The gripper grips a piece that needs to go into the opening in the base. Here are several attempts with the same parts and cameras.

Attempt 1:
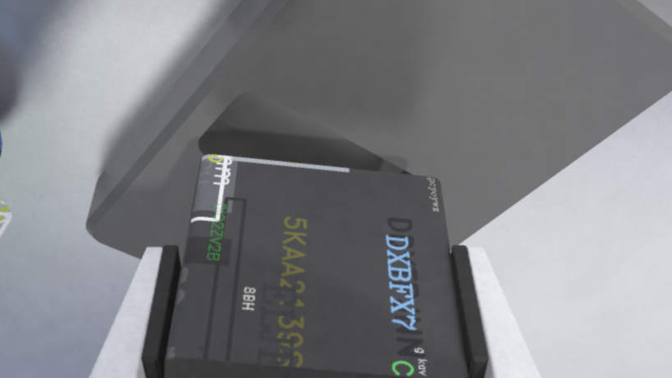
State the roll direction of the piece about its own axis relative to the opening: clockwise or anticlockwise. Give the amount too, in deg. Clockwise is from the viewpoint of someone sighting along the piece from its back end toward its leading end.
29° anticlockwise
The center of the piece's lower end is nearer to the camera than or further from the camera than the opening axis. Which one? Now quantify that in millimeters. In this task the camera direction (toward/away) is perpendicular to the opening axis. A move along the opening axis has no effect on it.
6.9 mm nearer
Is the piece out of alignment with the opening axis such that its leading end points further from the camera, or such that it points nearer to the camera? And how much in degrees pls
2° further

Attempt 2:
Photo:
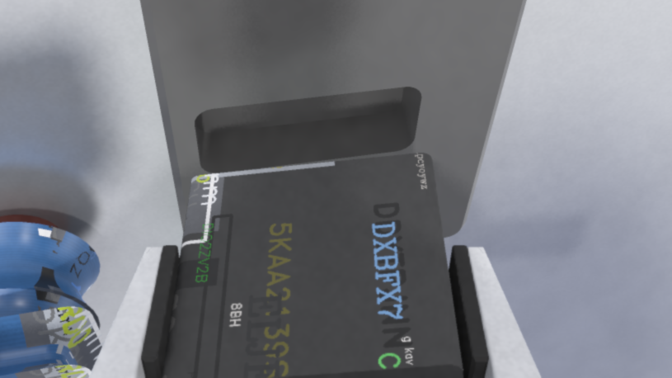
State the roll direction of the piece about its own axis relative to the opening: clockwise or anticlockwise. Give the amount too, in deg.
9° anticlockwise
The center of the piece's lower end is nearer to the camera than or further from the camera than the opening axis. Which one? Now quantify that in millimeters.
8.6 mm nearer
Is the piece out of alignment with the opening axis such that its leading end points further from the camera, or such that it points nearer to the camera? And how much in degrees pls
6° further

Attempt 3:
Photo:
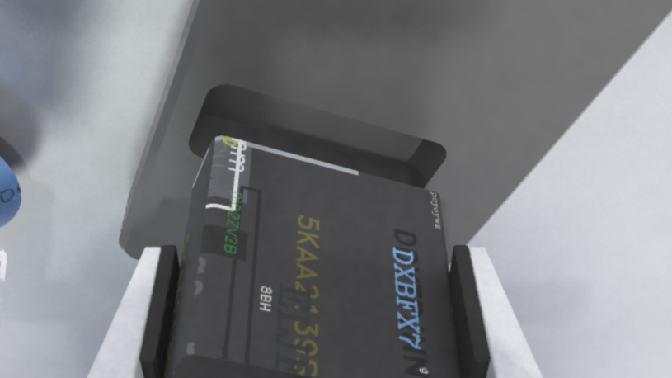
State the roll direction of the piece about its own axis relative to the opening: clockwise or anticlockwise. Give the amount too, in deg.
0°
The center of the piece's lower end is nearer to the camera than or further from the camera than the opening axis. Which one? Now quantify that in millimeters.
1.1 mm further
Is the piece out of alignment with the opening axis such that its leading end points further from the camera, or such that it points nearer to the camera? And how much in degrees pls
0°

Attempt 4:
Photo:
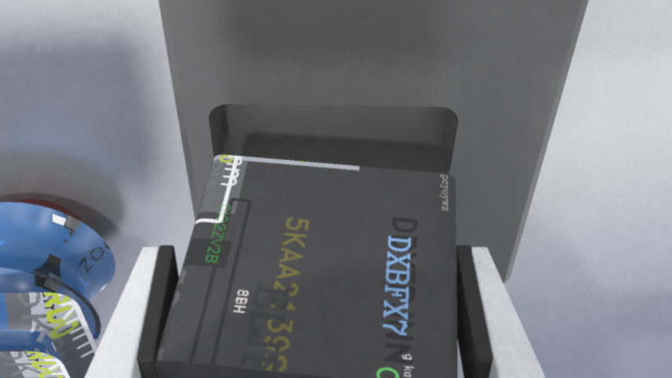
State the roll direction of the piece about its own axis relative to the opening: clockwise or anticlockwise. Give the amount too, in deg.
0°
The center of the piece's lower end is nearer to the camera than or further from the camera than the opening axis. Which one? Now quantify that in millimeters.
0.0 mm
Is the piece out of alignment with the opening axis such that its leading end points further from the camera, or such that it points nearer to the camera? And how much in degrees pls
0°

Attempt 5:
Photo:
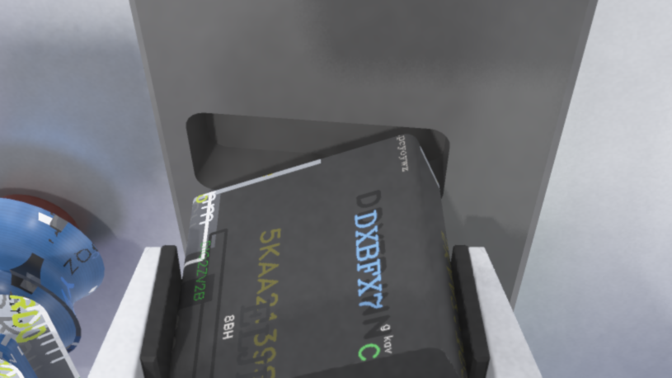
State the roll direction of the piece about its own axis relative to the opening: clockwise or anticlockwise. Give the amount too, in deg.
22° anticlockwise
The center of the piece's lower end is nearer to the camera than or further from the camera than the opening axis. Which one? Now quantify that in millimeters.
4.3 mm further
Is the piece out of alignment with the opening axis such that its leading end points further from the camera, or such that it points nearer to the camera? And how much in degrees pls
1° further

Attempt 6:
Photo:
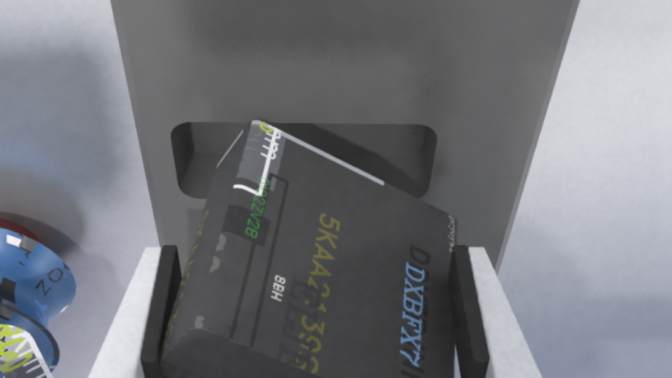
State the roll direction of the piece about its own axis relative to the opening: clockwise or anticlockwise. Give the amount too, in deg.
28° clockwise
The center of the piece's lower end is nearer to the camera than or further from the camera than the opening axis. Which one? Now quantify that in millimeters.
4.2 mm further
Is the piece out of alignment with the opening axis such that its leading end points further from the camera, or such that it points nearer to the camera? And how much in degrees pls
0°
